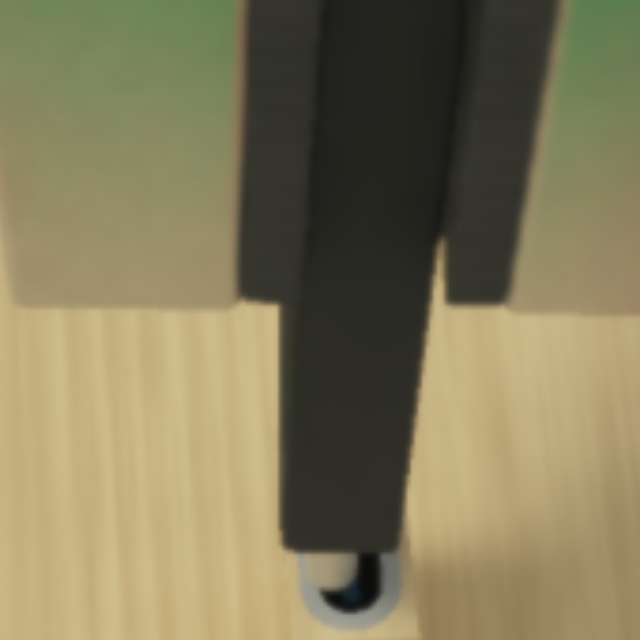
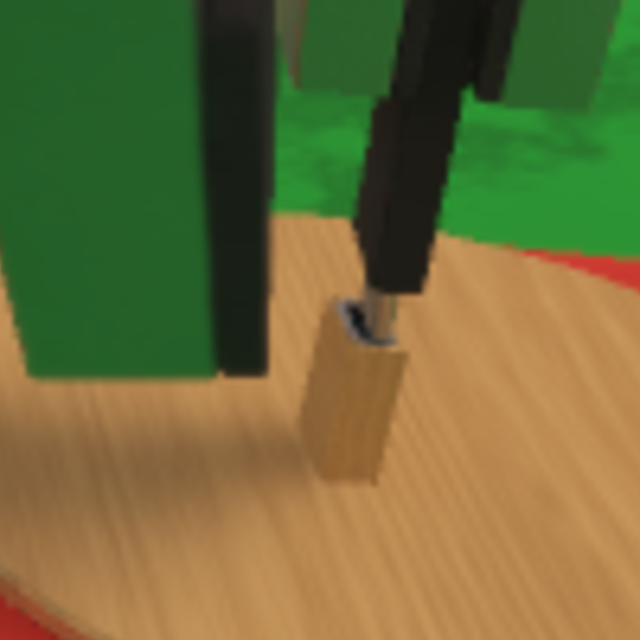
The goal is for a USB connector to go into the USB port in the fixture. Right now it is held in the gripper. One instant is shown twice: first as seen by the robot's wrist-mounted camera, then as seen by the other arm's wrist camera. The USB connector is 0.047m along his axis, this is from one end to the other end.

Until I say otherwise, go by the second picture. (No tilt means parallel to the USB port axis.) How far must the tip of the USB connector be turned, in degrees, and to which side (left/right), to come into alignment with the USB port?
2 degrees, left
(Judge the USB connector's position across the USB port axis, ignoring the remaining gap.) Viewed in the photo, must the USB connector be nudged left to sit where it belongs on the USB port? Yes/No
Yes
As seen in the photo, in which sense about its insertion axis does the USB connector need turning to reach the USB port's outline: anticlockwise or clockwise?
anticlockwise
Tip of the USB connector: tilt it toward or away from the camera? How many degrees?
Toward, 6°
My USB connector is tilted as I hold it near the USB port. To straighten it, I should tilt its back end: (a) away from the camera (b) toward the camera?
a
